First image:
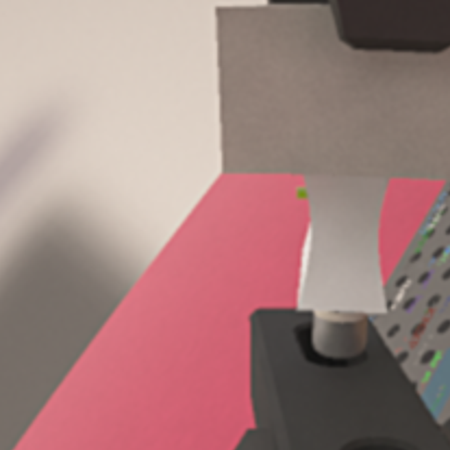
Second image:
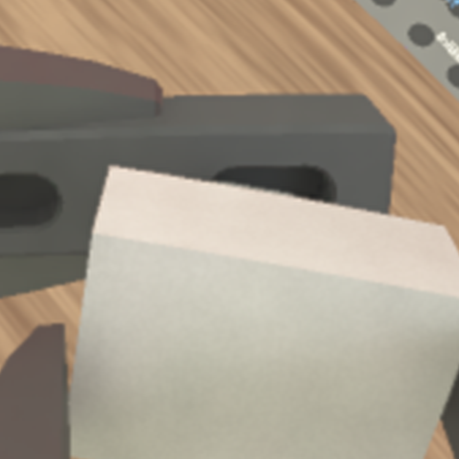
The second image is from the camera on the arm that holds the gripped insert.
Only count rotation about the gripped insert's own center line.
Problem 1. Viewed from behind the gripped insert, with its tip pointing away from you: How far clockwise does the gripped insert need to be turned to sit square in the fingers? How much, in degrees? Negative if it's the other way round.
-10

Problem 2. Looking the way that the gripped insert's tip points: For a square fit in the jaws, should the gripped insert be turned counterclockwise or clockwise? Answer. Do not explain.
counterclockwise

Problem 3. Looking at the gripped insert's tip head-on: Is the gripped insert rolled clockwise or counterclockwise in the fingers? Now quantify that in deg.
counterclockwise, 10 deg
